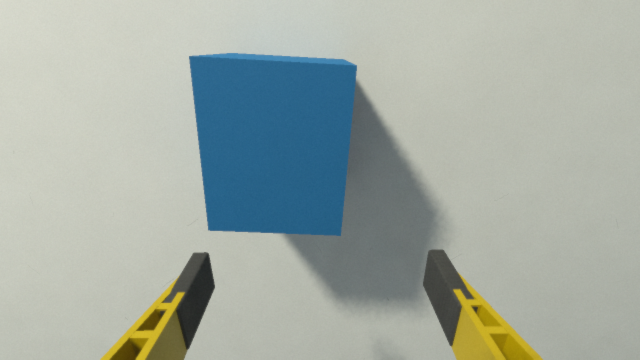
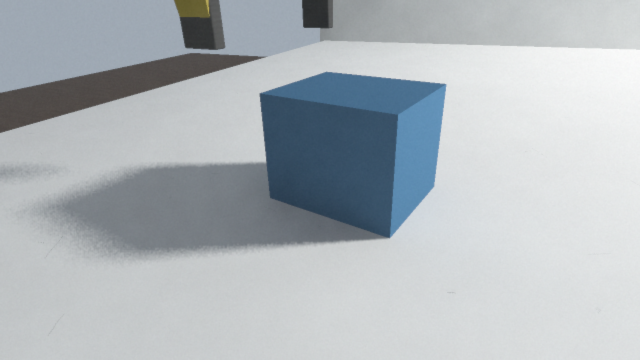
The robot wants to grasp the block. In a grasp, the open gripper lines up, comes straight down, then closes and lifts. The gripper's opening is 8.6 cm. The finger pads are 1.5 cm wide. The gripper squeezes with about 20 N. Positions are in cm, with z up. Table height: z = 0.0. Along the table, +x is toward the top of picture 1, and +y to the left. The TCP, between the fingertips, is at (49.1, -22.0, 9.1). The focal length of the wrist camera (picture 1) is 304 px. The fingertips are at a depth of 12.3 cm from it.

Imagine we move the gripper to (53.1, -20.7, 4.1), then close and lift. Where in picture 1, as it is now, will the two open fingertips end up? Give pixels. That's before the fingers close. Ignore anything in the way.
(205, 140) and (376, 138)

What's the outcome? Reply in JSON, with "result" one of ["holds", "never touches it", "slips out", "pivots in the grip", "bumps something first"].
{"result": "holds"}

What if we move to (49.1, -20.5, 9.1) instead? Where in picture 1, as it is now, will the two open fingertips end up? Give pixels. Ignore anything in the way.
(176, 270) and (389, 267)

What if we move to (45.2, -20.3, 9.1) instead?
(186, 339) and (374, 336)
